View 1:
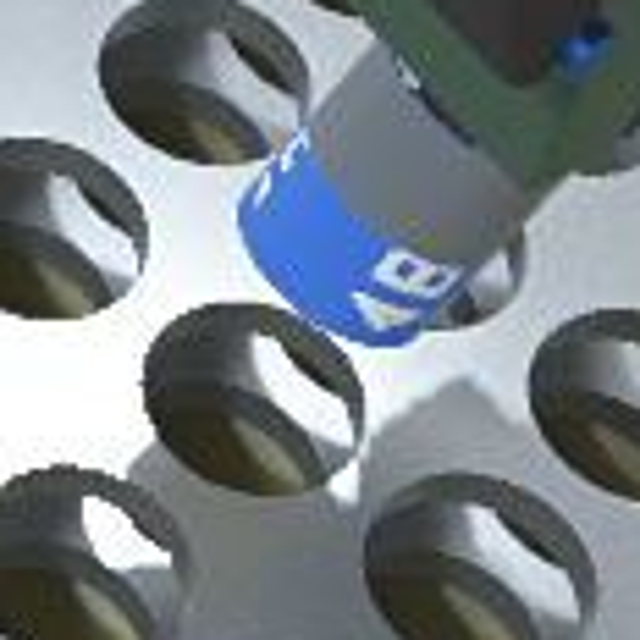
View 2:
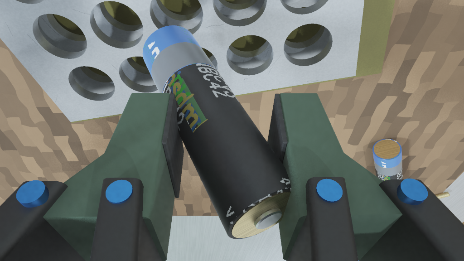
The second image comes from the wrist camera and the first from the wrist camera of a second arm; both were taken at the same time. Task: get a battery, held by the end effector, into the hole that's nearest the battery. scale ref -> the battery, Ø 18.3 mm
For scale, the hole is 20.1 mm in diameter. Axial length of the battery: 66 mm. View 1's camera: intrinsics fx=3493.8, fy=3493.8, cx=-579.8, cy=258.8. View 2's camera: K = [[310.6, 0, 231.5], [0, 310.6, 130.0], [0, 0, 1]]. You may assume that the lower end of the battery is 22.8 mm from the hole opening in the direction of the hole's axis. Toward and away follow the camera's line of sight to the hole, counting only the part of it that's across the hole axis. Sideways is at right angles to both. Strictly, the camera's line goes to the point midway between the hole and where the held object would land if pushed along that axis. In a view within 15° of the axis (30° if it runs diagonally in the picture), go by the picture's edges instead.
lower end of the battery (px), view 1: (329, 265)
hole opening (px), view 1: (253, 396)
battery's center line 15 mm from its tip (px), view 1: (438, 143)
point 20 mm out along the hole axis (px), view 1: (312, 273)
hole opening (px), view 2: (176, 14)
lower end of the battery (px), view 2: (169, 50)
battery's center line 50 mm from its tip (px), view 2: (235, 163)
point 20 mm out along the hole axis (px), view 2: (170, 42)
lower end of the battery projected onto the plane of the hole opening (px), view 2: (176, 16)
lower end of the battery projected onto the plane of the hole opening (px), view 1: (261, 406)
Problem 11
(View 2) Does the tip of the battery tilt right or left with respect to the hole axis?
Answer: left
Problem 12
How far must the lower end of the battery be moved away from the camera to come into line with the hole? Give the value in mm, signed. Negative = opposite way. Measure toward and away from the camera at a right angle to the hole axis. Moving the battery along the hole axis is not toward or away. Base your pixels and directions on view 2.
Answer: -1.1
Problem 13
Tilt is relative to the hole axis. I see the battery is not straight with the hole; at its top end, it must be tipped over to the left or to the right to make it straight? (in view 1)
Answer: It must be tipped to the left.
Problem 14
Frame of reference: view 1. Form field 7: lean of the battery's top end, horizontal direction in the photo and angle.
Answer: Right, 14°
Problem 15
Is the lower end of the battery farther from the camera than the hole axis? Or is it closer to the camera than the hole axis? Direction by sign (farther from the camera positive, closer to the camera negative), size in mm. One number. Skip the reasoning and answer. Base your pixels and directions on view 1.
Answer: -0.6
